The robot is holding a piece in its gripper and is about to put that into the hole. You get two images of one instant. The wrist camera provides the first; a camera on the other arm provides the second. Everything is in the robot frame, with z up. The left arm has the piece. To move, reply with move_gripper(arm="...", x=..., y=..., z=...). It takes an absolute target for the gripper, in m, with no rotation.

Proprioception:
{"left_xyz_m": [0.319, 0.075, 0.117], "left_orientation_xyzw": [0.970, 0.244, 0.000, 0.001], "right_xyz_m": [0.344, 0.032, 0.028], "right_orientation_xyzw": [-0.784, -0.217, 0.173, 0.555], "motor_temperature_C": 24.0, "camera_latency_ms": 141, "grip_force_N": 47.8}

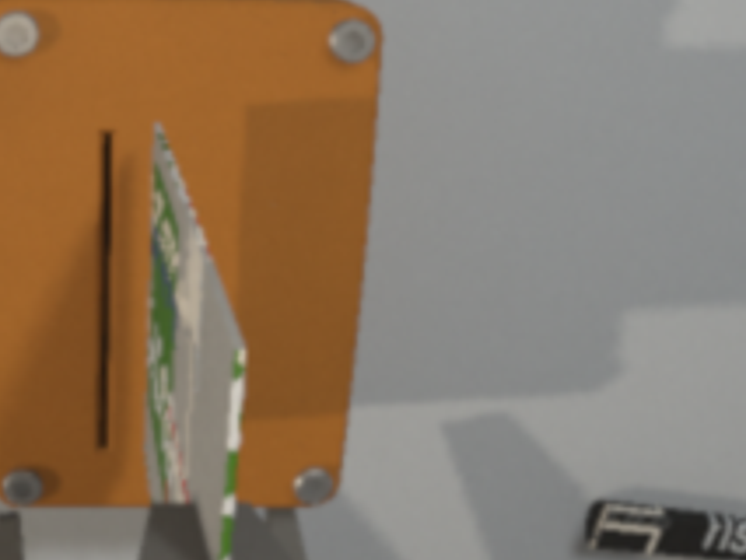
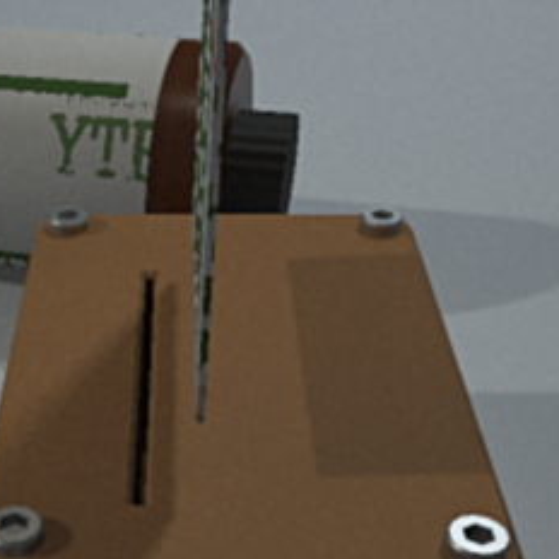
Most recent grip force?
47.8 N
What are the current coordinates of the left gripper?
[0.319, 0.075, 0.117]
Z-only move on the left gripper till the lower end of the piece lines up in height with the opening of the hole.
move_gripper(arm="left", x=0.319, y=0.075, z=0.109)
